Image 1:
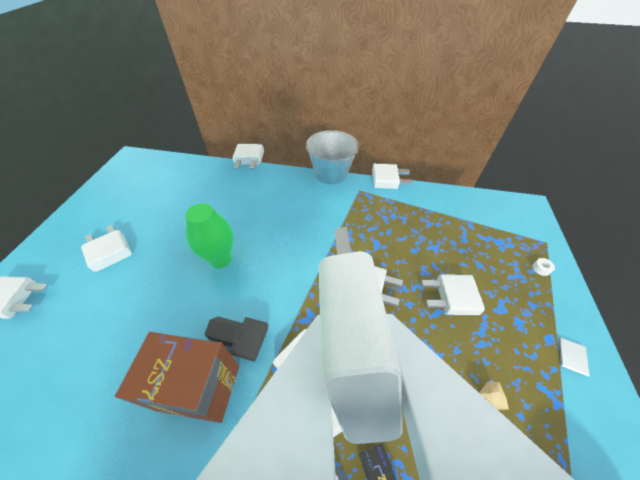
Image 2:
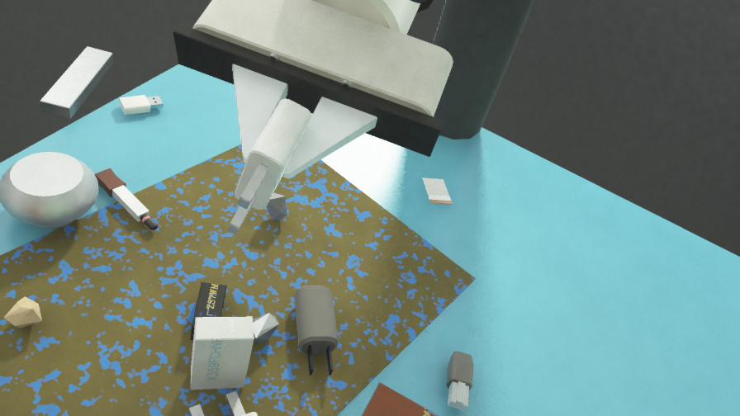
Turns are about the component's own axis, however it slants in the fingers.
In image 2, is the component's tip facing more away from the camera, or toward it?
Toward
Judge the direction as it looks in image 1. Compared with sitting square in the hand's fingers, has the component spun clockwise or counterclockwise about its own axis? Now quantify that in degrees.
12° counterclockwise
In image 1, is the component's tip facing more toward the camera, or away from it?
Away
